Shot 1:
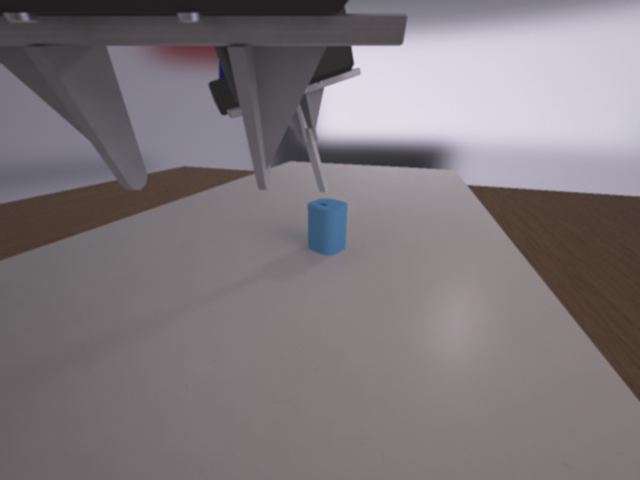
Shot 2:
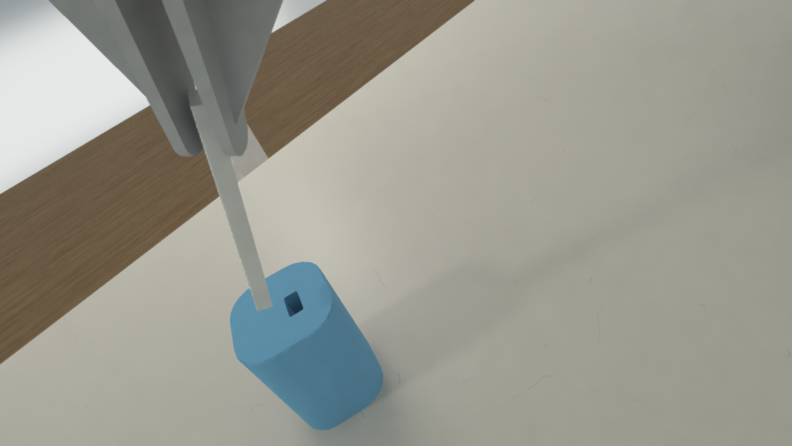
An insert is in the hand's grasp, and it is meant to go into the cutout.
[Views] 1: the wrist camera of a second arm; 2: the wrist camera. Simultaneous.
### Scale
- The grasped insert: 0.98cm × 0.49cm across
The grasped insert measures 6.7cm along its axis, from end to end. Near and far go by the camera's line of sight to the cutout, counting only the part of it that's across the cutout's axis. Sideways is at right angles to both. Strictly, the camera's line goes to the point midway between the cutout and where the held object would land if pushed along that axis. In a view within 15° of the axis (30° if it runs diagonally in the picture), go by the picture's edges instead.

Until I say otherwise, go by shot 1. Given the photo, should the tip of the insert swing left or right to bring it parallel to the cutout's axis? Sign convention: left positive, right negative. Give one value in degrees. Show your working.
Tip at (323, 191)
50 mm back along its center line: (311, 146)
If it were straight, that would be at (324, 143)
The difference has a component of 12.8 px left
At about 0.99 px/mm, that's 12.8 / 0.99 = 12.9 mm
Its top leans asin(12.9 / 50) = 15° that way, so its tip points right
So: 15
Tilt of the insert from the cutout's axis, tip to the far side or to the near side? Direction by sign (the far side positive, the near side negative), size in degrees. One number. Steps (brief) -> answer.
If it were straight, the insert would be seen about 76° from end-on
It's seen about 67° from end-on
Its top leans 76 - 67 = 9° to the near side, so its tip points to the far side
So: 9
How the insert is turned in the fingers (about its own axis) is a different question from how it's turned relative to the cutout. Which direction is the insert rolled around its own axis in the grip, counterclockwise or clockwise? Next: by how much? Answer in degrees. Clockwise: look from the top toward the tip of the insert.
Counterclockwise, 25°
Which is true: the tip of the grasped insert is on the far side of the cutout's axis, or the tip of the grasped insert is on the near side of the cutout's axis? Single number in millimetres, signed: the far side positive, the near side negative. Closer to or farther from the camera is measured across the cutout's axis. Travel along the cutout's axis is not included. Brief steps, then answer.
Shot 1: tip at (323, 191), cutout at (323, 204)
Shot 2: tip at (262, 298), cutout at (293, 303)
Let g be the gap along the axis, d the offset away from shot 1's camera, and s the offset to the right in shot 1
s ≈ 0.6 mm
In shot 1 it looks 14.1 mm out along the axis: 0.96 g + 0.29 d = 14.1
In shot 2 it looks -6.5 mm across the axis (right is positive): -0.88 d - 0.47 s = -6.5
Solving: g = 12.6 mm, d = 7.1 mm
So: 7.1
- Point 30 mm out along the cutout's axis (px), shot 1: (323, 176)
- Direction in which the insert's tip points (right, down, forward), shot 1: [0.26, 0.81, 0.52]
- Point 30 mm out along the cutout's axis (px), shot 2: (248, 245)
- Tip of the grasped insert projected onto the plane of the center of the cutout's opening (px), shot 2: (280, 320)
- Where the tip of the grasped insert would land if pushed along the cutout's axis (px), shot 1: (323, 202)
